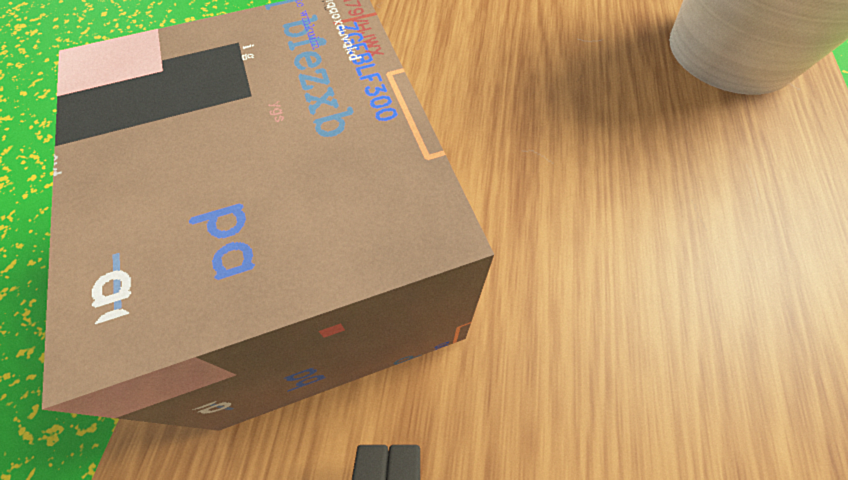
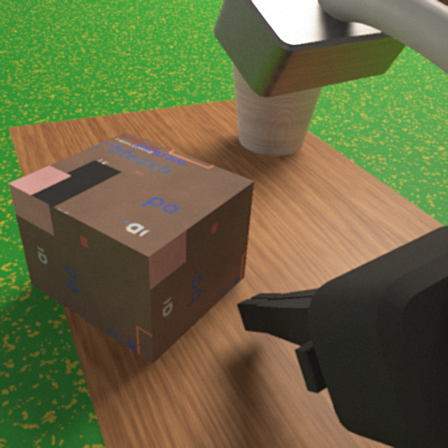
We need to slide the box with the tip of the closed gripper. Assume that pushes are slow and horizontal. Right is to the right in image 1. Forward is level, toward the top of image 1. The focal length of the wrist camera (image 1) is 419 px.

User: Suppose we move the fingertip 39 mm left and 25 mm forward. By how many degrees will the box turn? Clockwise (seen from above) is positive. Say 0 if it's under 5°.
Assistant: 14

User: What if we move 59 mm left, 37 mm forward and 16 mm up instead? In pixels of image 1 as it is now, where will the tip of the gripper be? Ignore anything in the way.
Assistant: (180, 316)
